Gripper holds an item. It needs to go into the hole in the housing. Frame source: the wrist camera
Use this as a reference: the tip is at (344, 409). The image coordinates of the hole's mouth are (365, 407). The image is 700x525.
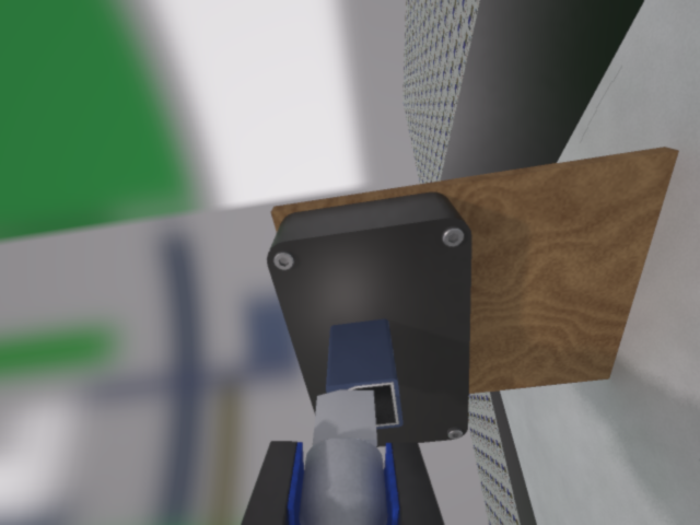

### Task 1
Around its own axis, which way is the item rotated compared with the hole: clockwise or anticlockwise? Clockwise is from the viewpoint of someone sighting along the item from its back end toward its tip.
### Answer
Clockwise
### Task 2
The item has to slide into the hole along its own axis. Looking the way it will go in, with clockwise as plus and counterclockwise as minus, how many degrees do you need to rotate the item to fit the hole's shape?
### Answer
-9.9°
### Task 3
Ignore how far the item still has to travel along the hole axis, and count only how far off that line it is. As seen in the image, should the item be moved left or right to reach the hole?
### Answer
Right
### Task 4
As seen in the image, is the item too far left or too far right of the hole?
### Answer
Too far left
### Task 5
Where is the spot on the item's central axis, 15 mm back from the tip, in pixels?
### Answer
(344, 463)
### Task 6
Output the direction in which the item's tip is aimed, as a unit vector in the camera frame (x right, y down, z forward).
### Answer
[0.00, -0.47, 0.88]
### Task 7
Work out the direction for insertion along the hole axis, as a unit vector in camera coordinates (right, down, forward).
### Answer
[0.00, -0.50, 0.87]
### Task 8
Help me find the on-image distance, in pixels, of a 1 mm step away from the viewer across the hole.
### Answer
2.4
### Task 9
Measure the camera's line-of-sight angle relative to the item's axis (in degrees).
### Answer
50.9
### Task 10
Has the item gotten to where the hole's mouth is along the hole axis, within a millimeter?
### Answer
Yes
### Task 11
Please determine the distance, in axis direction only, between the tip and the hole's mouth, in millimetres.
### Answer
0.4
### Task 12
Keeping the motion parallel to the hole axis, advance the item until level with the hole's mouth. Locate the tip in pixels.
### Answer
(344, 408)
